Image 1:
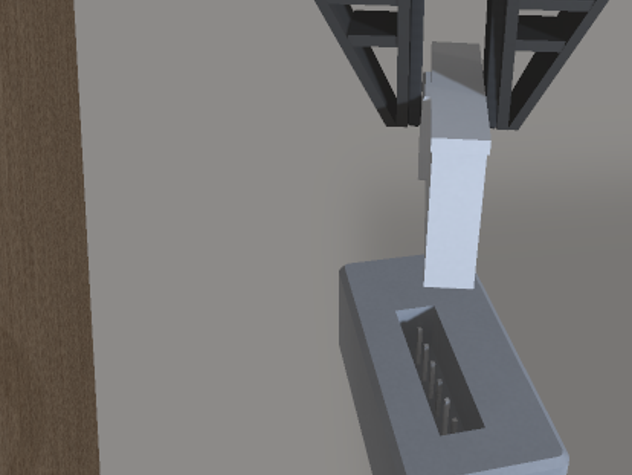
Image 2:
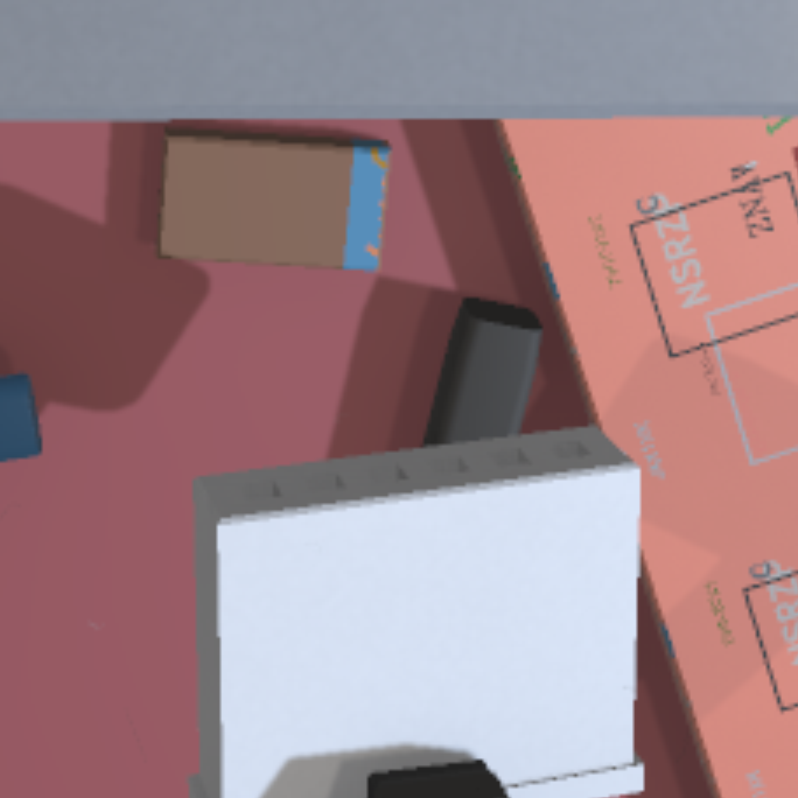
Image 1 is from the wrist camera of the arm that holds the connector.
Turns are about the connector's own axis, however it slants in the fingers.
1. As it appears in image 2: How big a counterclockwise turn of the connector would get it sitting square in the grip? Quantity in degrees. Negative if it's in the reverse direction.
0
